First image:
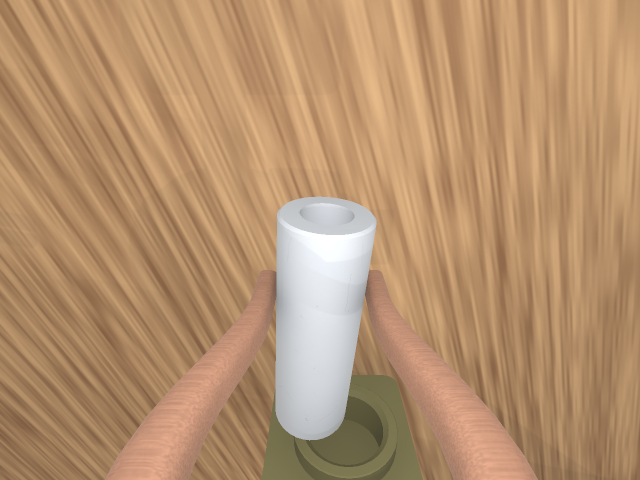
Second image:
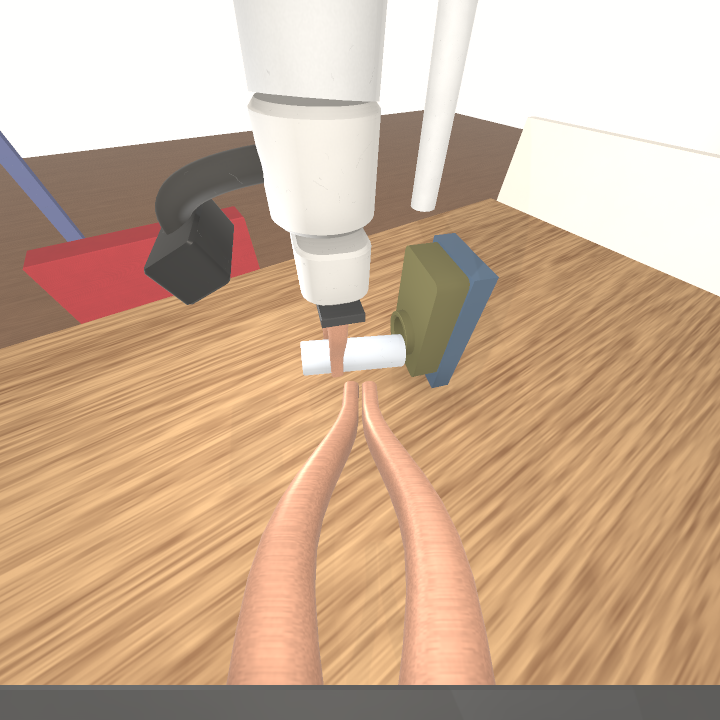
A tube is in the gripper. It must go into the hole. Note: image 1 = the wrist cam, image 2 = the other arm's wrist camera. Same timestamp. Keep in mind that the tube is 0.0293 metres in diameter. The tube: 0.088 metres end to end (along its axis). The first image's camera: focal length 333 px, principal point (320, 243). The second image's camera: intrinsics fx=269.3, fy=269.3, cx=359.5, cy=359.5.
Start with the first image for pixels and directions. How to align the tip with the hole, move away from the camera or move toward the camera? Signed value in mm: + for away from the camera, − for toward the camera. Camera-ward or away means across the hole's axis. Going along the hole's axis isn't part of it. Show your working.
The first image: tip at (310, 405), hole at (345, 423)
The second image: tip at (400, 350), hole at (397, 333)
Let g be the gap along the axis, d the offset away from the first image's camera, and s the offset to the right in the first image
s ≈ -14.3 mm
In the first image it looks 5.3 mm out along the axis: 0.61 g + 0.79 d + 0.06 s = 5.3
In the second image it looks 0.2 mm out along the axis: 0.95 g + 0.24 d + 0.2 s = 0.2
Solving: g = 1.6 mm, d = 6.6 mm
Final answer: -6.6
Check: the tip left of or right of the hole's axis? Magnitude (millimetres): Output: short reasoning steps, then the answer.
Tip at (310, 405), hole at (345, 423)
Gap along the axis ≈ 1.6 mm
Pushed straight in, it lands at (310, 408)
Its miss has a component of 34.7 px left
Scale that way ≈ 2.43 px/mm
Offset = 34.7 / 2.43 = 14.3 mm
Final answer: 14.3 mm left
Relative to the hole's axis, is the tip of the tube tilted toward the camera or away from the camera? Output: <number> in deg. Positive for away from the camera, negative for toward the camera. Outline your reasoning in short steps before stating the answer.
If it were straight, the tube would be seen about 40° from end-on
It's seen about 36° from end-on
Its tail end leans 40 - 36 = 4° toward the camera, so its tip points away from the camera
Final answer: 4
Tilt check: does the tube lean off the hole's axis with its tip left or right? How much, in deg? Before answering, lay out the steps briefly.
Tip at (310, 405)
50 mm back along its center line: (318, 312)
If it were straight, that would be at (308, 305)
The difference has a component of 10.2 px right
At about 2.84 px/mm, that's 10.2 / 2.84 = 3.6 mm
Its tail end leans asin(3.6 / 50) = 4° that way, so its tip points left
Final answer: 4° left
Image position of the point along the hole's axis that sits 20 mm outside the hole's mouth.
(346, 386)
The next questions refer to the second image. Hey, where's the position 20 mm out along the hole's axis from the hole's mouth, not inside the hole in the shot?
(376, 337)
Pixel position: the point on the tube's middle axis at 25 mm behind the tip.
(373, 352)
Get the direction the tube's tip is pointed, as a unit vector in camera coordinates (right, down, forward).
[0.98, -0.09, 0.18]
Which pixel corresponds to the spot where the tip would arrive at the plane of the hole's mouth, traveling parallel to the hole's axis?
(401, 349)
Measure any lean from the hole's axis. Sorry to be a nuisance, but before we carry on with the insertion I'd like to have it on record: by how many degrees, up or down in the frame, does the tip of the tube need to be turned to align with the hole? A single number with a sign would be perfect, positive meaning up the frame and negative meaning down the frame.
+6°
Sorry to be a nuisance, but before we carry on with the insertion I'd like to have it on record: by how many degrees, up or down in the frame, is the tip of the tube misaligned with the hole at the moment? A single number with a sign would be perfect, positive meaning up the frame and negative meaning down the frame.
-6°
